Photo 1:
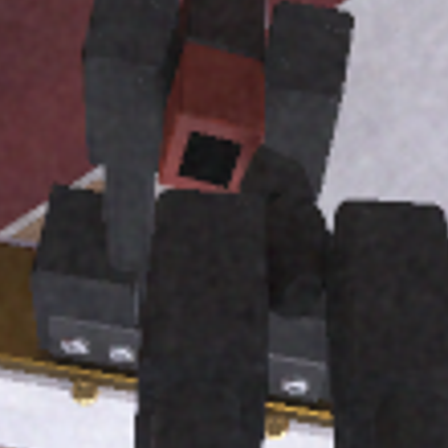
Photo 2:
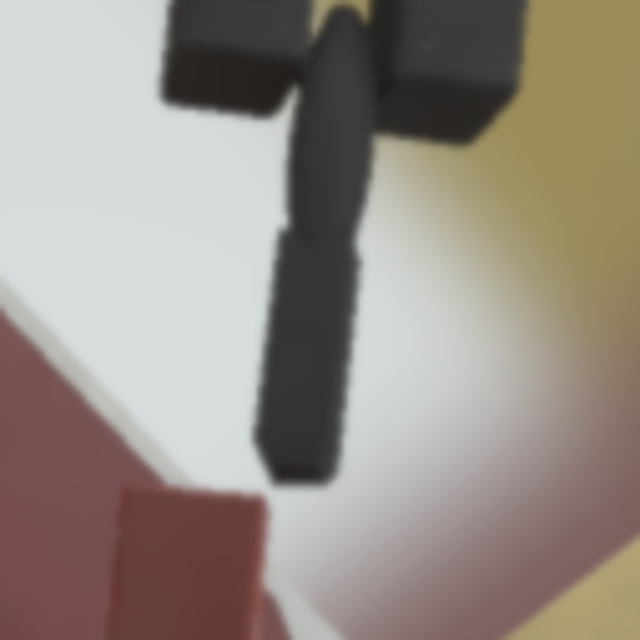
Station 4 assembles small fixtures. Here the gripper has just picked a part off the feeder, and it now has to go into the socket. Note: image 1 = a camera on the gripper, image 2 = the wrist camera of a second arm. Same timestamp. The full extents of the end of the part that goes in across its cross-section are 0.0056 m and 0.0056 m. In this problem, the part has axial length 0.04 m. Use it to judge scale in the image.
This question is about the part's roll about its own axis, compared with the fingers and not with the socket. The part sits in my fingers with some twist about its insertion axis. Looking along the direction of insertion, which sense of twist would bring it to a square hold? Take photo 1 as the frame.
Counterclockwise

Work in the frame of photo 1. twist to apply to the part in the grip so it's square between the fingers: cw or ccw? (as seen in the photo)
ccw

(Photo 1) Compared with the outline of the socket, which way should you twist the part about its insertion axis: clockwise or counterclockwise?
Twist it counterclockwise.

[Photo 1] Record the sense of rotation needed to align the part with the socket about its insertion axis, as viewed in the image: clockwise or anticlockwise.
anticlockwise

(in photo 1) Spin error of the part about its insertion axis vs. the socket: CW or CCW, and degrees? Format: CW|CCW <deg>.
CW 11

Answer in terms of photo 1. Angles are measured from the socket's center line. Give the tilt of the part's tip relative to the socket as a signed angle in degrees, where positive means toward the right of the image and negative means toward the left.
-4°

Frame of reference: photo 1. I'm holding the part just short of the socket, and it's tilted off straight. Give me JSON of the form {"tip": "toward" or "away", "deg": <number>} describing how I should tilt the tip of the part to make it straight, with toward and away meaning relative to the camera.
{"tip": "toward", "deg": 15}

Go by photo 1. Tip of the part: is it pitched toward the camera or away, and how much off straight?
Away, 15°

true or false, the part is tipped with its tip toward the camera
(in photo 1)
false

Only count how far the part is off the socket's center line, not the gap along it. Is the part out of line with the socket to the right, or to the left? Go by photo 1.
right
